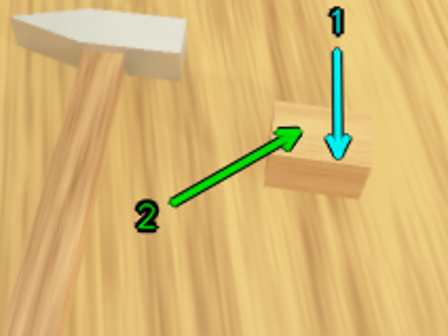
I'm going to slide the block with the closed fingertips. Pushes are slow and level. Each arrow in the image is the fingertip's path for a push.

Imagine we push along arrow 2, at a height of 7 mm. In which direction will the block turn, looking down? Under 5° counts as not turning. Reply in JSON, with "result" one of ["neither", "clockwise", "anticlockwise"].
{"result": "clockwise"}
